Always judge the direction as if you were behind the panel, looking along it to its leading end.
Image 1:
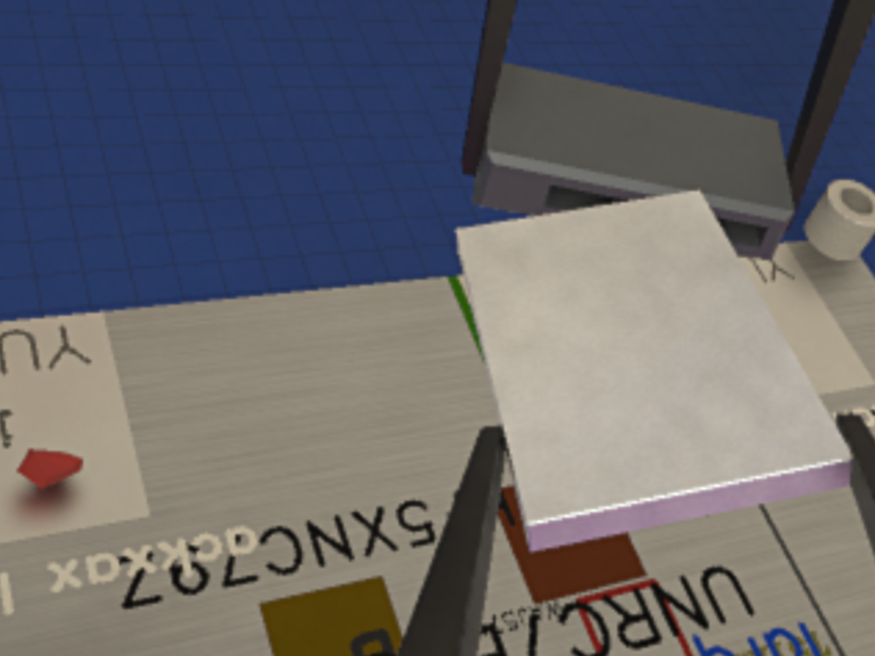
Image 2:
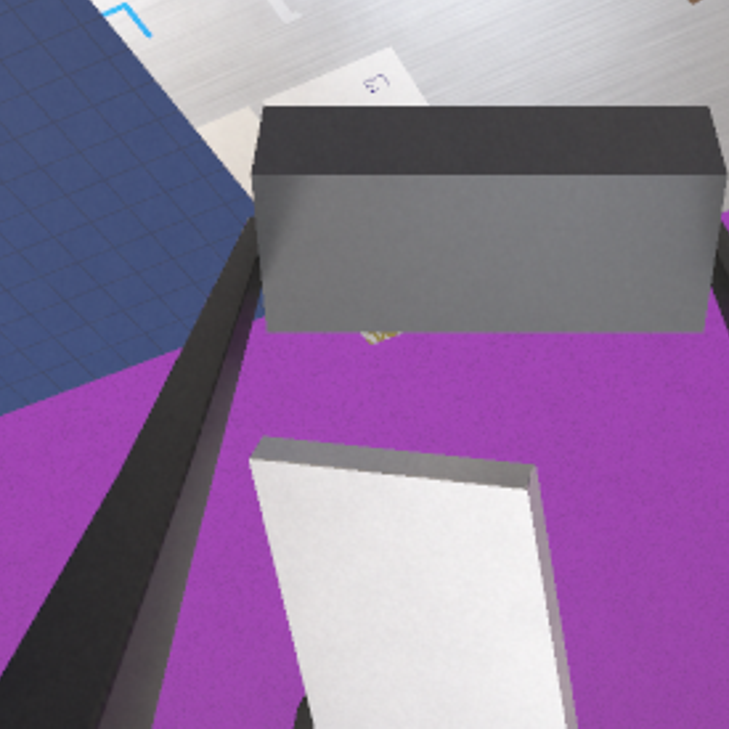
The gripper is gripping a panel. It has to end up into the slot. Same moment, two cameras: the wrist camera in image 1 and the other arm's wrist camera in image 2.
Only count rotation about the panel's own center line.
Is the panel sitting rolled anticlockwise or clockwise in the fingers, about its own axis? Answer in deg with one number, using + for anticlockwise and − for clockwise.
1
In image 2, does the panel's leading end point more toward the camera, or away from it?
Toward
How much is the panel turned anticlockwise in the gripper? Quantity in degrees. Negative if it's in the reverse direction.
1
